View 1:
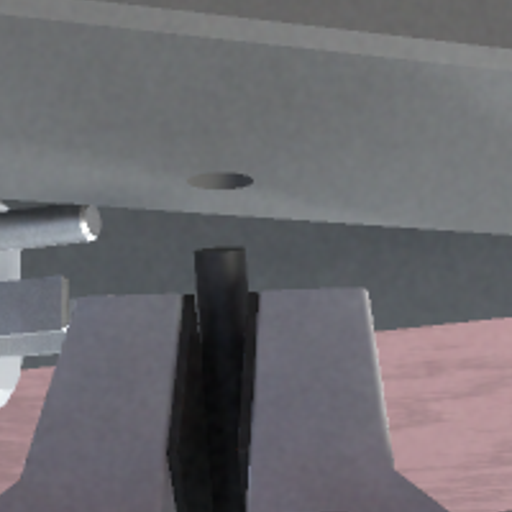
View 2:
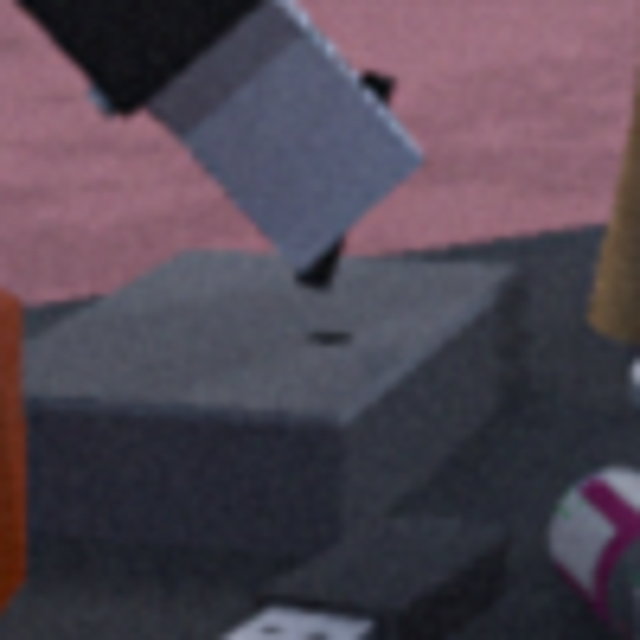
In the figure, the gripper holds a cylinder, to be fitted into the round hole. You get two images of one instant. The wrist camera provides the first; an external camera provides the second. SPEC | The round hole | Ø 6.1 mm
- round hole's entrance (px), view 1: [220, 181]
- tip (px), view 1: [219, 249]
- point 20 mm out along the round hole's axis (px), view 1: [225, 398]
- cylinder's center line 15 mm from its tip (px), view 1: [231, 414]
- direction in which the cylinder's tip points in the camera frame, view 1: [-0.05, -0.97, -0.22]
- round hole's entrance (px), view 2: [330, 338]
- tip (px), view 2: [311, 285]
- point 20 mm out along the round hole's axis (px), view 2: [329, 181]
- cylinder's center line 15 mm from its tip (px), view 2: [348, 171]
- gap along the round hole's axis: 6.9 mm
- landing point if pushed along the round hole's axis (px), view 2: [311, 339]
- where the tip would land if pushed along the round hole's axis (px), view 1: [217, 174]

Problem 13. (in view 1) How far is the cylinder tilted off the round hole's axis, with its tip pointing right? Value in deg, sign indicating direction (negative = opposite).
-3

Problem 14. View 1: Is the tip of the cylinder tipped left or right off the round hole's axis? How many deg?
3 degrees left

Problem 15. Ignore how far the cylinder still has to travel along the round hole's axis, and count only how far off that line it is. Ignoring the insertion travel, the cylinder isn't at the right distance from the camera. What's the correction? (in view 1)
Move it farther from the camera.

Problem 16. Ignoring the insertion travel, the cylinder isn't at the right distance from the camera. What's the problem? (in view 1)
It's too close to the camera.

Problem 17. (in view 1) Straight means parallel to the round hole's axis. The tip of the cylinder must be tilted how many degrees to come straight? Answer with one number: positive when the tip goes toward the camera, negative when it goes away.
-18°

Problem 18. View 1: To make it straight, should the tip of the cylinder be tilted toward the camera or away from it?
The tip should be tilted 18° away from the camera.
